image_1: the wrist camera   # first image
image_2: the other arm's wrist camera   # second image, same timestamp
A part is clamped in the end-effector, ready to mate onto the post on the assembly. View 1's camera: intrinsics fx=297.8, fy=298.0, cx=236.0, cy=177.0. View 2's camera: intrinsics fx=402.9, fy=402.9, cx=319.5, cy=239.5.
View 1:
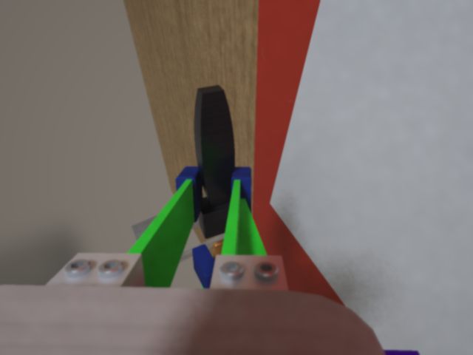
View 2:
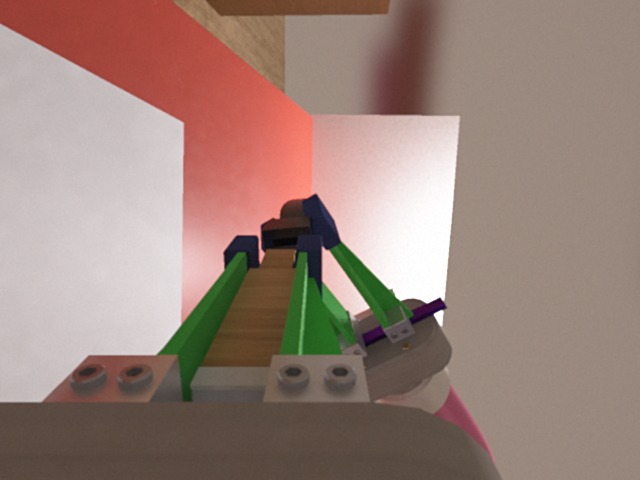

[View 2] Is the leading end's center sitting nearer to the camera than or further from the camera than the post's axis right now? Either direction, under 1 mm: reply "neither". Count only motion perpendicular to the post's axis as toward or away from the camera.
nearer
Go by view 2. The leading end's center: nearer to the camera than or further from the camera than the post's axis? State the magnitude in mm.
nearer, 1.5 mm
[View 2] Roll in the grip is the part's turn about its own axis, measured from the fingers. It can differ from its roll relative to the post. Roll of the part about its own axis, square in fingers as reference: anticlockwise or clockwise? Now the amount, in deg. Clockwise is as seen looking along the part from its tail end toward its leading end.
anticlockwise, 25°
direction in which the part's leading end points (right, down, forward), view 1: [0.01, 0.79, 0.61]
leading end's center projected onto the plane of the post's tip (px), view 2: [284, 250]
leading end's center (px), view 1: [219, 226]
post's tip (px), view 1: [222, 240]
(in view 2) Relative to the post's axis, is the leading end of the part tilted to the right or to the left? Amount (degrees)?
left, 1°
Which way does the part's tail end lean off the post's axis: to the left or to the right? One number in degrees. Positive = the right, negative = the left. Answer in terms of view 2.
1
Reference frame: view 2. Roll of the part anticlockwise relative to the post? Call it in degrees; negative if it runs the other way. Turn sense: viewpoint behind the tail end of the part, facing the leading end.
-6
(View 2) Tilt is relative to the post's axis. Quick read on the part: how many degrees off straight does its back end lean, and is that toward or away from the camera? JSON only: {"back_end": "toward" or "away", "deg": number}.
{"back_end": "toward", "deg": 2}
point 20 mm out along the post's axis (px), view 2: [284, 240]
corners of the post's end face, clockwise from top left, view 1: [214, 242], [229, 236], [231, 238], [215, 244]
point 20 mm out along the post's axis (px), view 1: [222, 220]
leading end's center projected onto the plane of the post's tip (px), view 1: [219, 240]
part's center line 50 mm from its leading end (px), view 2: [296, 217]
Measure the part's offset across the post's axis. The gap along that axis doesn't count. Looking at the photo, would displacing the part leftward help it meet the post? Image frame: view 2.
Yes
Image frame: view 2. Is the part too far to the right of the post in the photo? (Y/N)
Y
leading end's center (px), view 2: [287, 241]
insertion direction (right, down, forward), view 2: [0.00, 0.27, -0.96]
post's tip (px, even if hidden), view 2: [281, 252]
